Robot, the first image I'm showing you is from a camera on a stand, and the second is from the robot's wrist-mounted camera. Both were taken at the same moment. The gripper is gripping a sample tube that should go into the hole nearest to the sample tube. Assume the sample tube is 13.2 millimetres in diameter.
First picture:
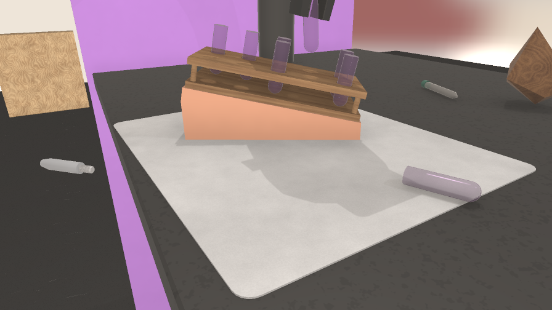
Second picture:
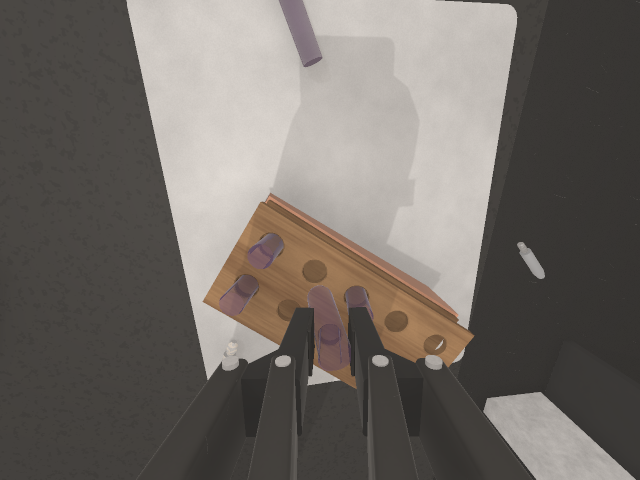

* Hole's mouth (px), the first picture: [311, 77]
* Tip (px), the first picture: [311, 52]
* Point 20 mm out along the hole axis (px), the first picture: [316, 55]
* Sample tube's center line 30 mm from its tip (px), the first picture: [310, 16]
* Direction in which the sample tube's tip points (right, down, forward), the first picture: [0.06, 0.94, 0.35]
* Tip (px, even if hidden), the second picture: [318, 291]
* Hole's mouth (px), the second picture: [314, 272]
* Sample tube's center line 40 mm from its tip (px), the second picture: [332, 344]
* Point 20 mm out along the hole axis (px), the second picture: [312, 283]
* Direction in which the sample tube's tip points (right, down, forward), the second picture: [-0.18, -0.36, 0.92]
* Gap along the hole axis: 21.8 mm
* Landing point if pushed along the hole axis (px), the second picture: [319, 278]
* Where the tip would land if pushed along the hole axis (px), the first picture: [306, 75]
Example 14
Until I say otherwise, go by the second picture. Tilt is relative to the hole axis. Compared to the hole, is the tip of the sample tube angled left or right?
Left.
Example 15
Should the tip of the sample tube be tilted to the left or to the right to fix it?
The tip should be tilted to the right.
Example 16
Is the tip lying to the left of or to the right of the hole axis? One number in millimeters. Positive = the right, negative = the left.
3.7
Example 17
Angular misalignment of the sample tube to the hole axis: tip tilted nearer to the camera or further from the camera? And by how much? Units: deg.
Nearer, 8°
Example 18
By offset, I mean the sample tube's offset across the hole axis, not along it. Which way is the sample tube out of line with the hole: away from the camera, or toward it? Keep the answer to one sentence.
It is out of line away from the camera.
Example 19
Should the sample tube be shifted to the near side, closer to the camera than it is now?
Yes
